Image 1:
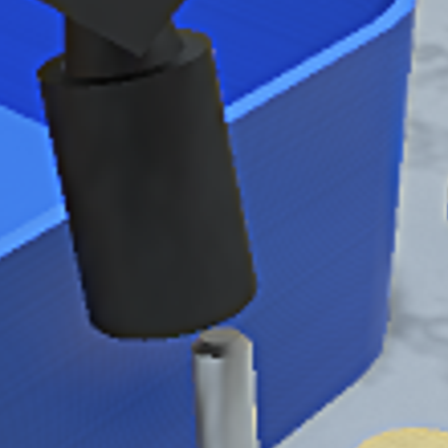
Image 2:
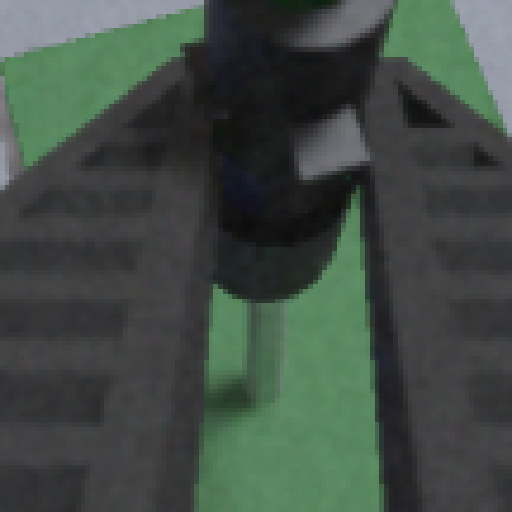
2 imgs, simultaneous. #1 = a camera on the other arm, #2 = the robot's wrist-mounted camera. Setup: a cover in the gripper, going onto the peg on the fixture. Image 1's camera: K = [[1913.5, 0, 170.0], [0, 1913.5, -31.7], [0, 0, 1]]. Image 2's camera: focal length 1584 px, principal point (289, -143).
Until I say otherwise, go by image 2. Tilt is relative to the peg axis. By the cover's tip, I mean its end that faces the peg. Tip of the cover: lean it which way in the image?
Right

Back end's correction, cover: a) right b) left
b

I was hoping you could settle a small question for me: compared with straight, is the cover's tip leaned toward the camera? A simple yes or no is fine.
No

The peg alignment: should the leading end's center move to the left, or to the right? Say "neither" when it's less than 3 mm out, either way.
neither

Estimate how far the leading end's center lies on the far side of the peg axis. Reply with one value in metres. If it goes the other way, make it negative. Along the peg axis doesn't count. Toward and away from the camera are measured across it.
-0.0038
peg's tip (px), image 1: (220, 335)
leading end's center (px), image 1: (173, 303)
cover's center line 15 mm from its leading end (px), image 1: (140, 137)
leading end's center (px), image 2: (263, 226)
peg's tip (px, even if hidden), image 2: (271, 201)
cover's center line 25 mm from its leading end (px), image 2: (275, 150)
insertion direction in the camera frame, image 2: [-0.02, 0.57, 0.82]
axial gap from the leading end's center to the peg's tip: 0.0029 m
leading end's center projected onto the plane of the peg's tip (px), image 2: (263, 237)
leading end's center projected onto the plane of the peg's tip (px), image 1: (175, 335)

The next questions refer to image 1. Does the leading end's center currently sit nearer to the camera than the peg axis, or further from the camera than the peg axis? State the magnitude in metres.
0.0006 m further

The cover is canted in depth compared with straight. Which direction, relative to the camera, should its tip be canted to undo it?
Toward the camera

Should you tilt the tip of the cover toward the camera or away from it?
toward
